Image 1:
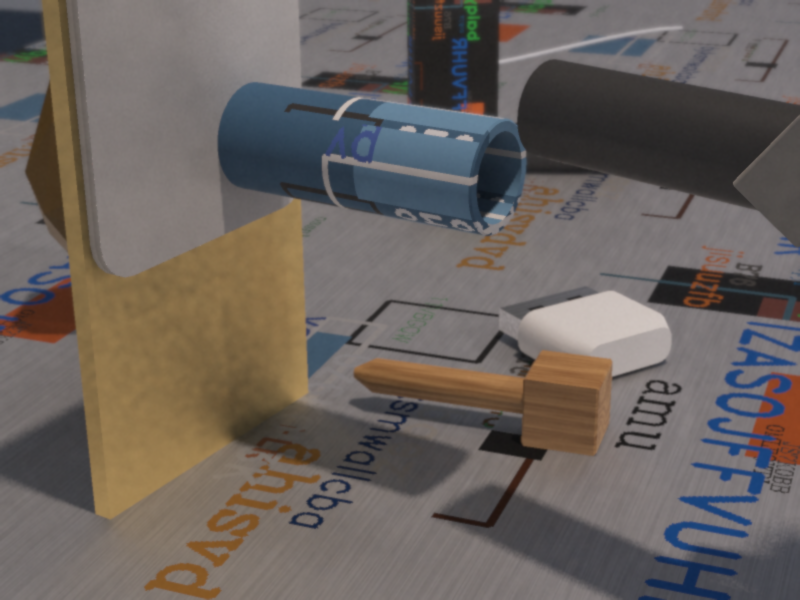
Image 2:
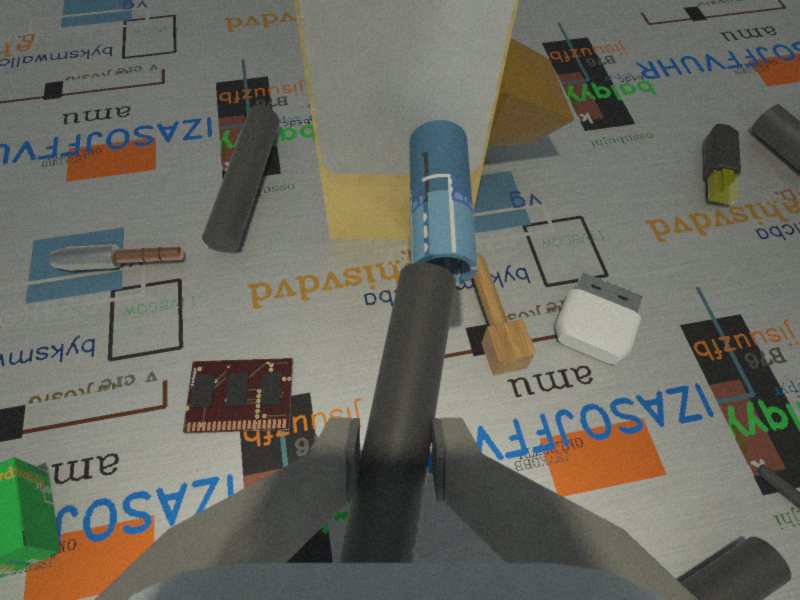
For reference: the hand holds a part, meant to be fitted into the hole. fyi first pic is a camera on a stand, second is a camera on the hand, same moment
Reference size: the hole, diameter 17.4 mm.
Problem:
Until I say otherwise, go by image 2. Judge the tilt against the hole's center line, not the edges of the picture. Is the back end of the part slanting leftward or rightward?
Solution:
It slants leftward.
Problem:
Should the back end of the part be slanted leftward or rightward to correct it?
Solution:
It should be slanted rightward.
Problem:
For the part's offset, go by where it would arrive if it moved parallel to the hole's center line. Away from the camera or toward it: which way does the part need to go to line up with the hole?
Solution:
away
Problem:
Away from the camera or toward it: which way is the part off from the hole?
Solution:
toward
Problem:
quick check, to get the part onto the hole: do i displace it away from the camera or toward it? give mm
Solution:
away from the camera, 17.0 mm
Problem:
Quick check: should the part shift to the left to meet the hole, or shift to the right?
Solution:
It should shift to the right.
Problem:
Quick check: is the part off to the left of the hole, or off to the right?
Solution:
It's off to the left.
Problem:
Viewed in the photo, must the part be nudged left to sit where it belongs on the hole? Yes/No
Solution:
No
